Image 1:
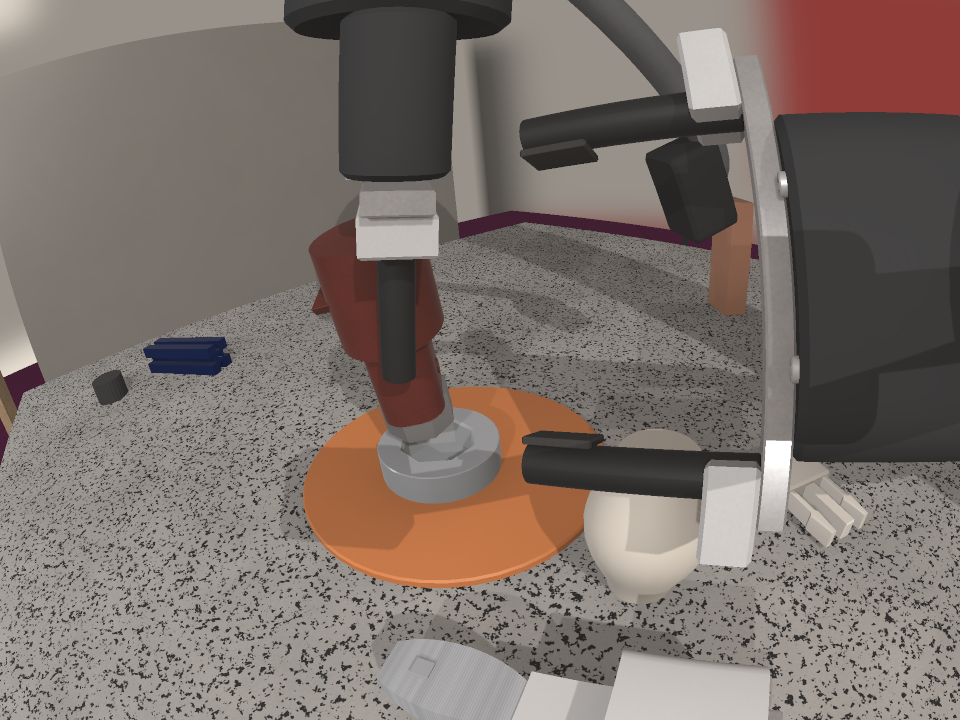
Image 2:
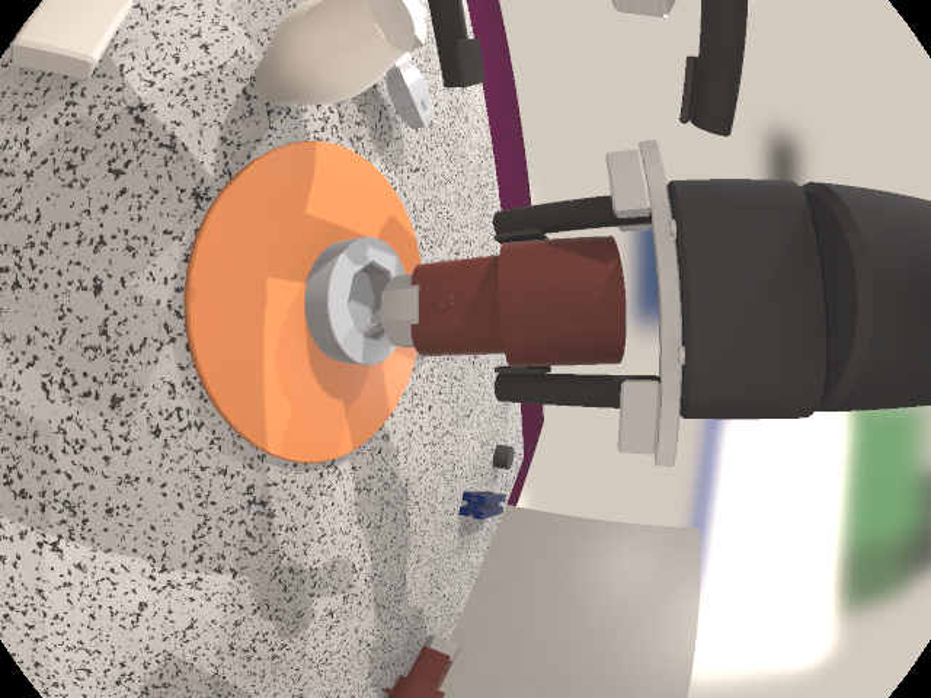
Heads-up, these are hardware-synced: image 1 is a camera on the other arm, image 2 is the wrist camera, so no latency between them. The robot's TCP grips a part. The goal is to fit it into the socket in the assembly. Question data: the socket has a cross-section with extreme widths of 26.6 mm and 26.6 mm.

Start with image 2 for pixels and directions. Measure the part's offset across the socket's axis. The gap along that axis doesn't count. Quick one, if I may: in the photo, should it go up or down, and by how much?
Up, 4.4 mm

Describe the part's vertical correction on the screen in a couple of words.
Move it up

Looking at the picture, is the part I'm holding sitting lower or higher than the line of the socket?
lower

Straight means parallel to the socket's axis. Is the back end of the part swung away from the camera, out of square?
Yes

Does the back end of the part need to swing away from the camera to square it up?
No

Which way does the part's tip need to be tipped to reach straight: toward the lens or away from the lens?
Away from the lens, by 7°.

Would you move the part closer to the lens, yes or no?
Yes

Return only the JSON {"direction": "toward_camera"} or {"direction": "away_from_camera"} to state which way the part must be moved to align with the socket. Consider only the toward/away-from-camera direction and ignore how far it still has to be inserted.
{"direction": "toward_camera"}

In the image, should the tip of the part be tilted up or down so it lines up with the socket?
up

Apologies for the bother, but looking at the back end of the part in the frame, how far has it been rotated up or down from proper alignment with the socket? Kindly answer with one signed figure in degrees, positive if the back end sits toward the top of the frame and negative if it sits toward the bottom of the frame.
+5°

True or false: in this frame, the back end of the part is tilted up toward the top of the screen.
True
